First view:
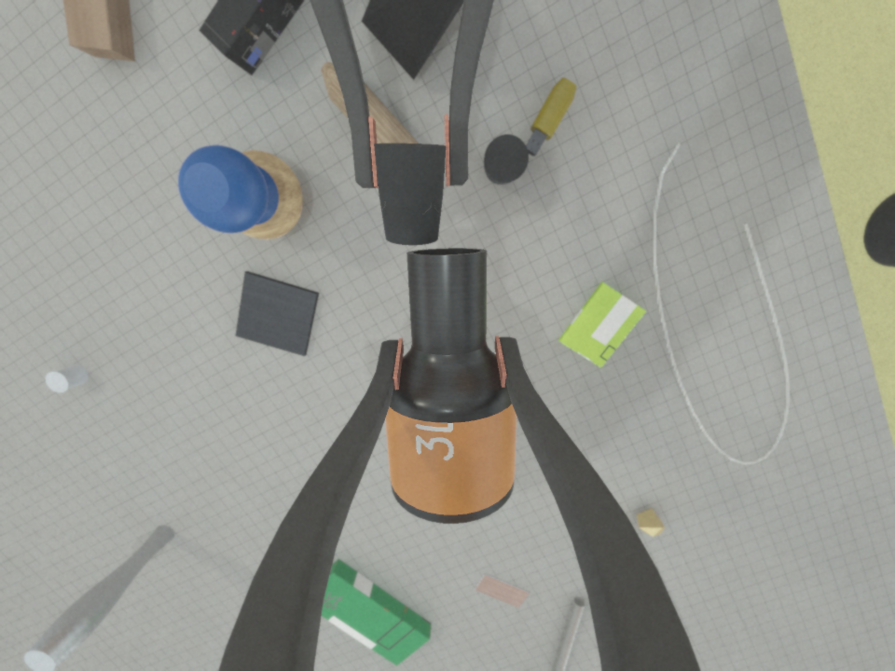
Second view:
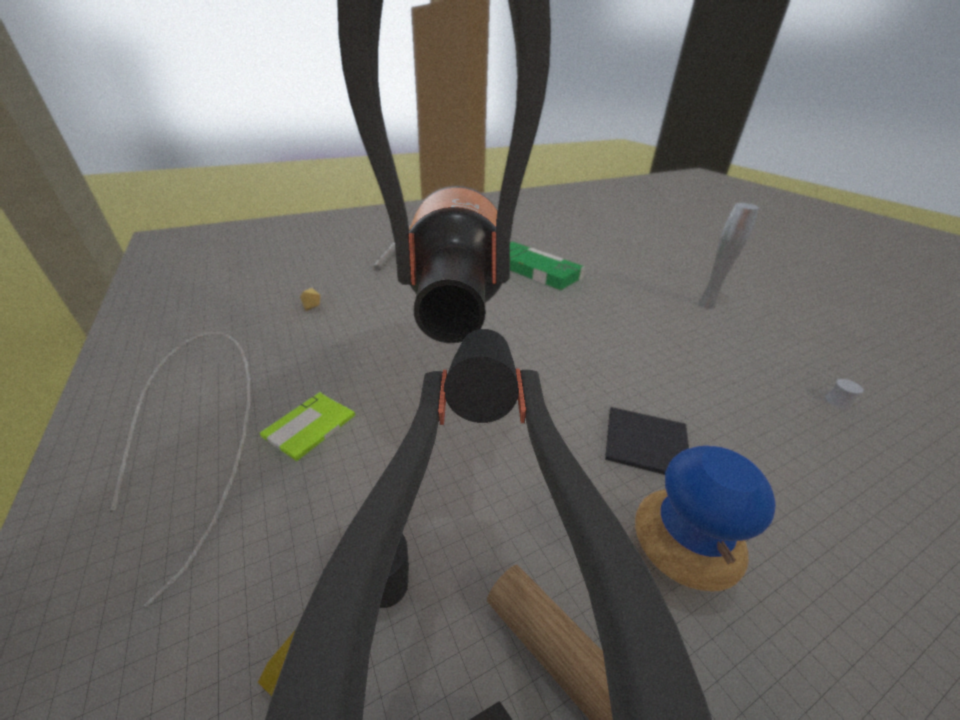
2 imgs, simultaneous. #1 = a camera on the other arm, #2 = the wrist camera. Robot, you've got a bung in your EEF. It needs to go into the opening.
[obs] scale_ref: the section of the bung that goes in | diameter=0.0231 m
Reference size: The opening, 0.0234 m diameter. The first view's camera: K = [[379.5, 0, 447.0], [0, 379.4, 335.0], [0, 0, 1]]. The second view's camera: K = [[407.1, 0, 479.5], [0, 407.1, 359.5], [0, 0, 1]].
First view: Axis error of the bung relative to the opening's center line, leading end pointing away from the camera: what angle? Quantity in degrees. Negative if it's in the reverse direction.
11
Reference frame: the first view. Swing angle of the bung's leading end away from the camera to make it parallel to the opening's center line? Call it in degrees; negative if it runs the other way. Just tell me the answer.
-11
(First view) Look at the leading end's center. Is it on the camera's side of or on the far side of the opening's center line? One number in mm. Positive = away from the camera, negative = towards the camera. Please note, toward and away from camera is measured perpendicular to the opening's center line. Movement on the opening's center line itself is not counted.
16.4
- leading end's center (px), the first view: (412, 238)
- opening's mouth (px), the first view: (446, 251)
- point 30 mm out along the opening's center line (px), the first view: (444, 156)
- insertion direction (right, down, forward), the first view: [0.02, 0.95, 0.30]
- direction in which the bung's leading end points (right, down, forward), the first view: [-0.03, 0.88, 0.48]
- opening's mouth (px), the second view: (449, 313)
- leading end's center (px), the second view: (484, 352)
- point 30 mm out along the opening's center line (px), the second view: (444, 358)
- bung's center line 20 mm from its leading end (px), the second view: (482, 374)
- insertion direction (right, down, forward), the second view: [-0.01, -0.58, 0.81]
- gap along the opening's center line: 3.9 mm
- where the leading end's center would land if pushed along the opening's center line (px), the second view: (484, 347)
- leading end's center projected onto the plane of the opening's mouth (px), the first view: (412, 248)
